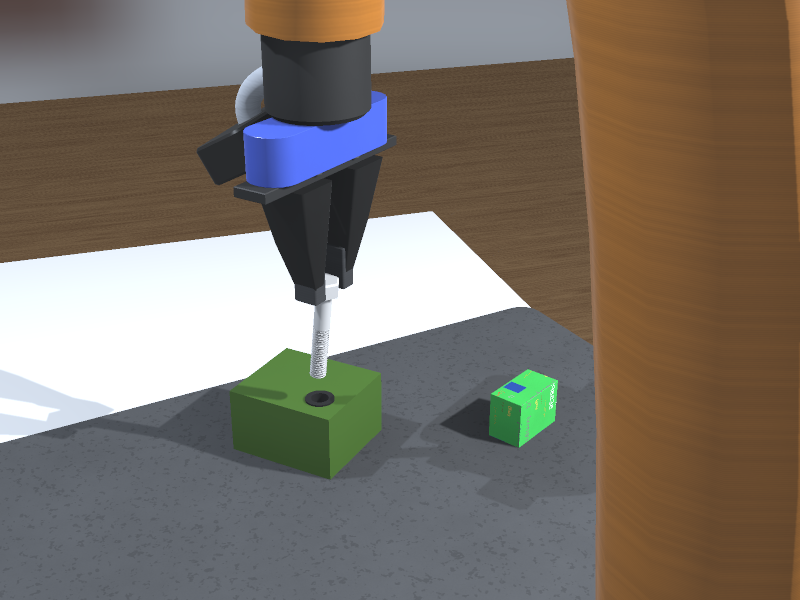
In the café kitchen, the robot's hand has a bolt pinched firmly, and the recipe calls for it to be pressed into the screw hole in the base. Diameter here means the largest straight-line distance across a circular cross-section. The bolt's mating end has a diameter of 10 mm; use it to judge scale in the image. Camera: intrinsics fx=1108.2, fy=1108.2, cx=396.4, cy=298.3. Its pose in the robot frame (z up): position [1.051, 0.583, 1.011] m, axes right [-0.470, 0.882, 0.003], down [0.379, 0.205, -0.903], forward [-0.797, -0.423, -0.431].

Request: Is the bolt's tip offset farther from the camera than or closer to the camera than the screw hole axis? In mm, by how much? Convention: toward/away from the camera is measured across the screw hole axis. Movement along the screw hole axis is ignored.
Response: 3.4 mm closer
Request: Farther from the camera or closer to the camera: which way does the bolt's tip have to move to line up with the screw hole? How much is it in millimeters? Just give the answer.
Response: 3.4 mm farther
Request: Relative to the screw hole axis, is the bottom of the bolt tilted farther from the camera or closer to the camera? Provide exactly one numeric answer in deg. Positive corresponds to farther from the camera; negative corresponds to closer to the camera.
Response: 4
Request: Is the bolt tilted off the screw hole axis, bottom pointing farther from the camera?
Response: Yes
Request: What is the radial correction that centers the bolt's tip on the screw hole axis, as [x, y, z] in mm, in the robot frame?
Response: [-3.3, -1.2, 0.0]
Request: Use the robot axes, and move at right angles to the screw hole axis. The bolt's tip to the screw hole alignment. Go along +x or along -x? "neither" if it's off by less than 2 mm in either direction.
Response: -x
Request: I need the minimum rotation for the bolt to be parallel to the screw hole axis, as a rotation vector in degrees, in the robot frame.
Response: [7, 0, 0]
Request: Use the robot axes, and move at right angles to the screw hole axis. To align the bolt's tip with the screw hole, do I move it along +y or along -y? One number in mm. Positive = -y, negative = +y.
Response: 1.2
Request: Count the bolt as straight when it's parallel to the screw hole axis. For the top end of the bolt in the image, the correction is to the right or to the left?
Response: left
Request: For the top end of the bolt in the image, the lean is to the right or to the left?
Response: right
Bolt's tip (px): (317, 374)
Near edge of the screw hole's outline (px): (319, 402)
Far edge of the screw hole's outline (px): (319, 393)
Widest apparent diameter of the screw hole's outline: 18 px
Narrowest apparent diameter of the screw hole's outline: 9 px
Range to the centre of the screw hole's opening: 67.5 cm
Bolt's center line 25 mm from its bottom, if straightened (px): (316, 337)
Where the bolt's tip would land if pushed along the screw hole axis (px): (318, 400)
